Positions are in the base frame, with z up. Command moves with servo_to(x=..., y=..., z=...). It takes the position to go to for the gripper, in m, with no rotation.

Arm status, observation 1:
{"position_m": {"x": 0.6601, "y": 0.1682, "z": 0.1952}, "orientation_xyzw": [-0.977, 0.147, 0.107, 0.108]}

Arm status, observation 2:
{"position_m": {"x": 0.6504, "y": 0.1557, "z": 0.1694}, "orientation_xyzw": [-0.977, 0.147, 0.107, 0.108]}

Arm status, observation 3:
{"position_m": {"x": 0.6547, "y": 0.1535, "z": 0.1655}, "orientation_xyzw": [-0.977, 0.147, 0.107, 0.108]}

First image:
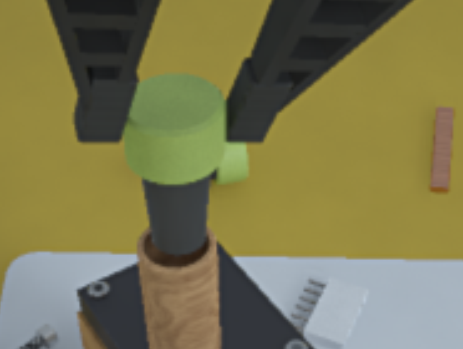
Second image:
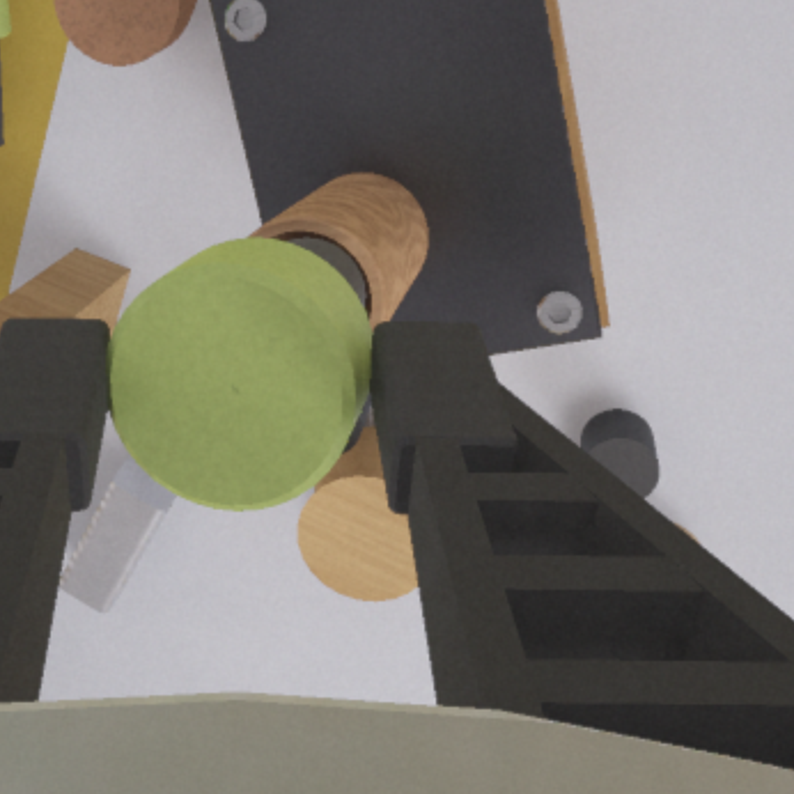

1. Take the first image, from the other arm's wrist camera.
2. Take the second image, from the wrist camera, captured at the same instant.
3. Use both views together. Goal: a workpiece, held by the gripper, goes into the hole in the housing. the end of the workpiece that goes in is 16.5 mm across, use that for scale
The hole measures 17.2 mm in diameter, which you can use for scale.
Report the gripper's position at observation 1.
{"x": 0.6601, "y": 0.1682, "z": 0.1952}
